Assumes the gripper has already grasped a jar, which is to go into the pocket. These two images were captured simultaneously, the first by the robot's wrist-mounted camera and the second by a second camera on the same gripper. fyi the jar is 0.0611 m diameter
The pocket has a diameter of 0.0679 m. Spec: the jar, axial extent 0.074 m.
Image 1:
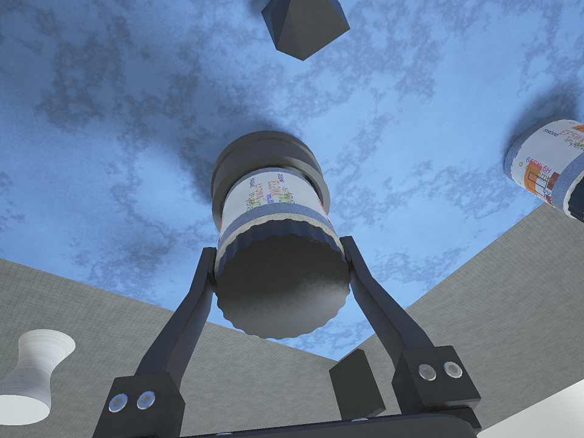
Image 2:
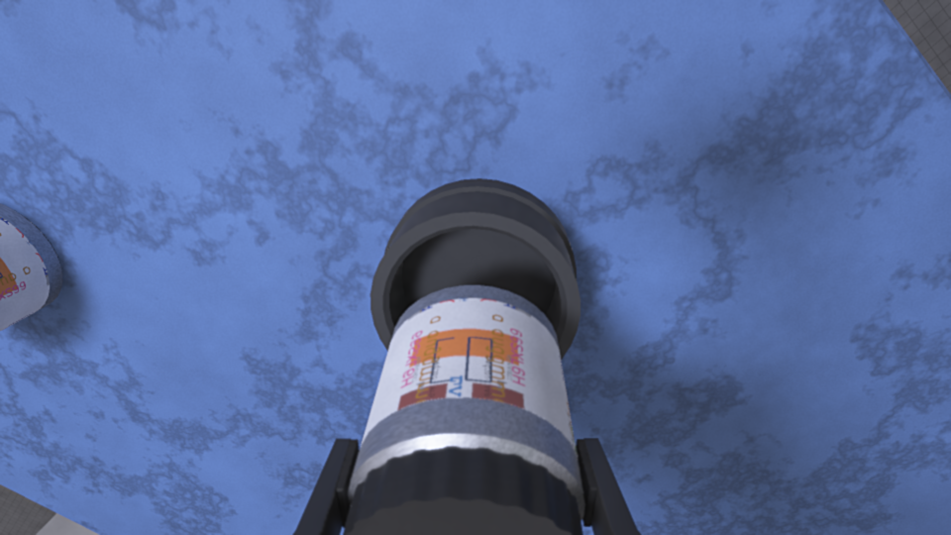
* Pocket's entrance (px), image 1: (272, 210)
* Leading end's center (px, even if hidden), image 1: (272, 211)
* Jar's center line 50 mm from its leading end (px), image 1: (279, 258)
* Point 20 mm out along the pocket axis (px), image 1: (276, 228)
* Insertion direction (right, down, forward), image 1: [-0.16, -0.57, 0.81]
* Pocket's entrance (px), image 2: (473, 312)
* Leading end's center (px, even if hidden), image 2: (474, 349)
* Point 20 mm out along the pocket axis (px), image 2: (469, 342)
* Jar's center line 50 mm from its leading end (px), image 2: (467, 472)
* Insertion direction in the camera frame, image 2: [0.07, -0.43, 0.90]
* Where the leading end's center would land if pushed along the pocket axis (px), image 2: (477, 330)
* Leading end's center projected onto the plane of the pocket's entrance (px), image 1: (269, 201)

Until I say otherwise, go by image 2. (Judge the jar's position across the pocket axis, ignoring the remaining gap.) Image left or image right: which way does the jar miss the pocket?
Image right

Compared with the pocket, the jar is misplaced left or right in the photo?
Right

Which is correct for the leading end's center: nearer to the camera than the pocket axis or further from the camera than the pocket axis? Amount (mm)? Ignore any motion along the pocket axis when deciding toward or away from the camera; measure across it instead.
Further, 8 mm

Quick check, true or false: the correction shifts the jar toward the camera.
True

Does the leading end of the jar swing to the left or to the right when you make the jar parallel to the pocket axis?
Right

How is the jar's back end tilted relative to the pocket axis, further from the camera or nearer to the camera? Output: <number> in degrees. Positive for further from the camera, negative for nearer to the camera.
7

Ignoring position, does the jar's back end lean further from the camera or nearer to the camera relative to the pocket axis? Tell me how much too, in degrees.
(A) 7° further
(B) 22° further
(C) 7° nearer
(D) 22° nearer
A

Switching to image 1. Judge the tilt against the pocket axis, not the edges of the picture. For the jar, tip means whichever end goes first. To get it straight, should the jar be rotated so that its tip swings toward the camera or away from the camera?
Toward the camera

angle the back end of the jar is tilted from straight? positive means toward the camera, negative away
+7°
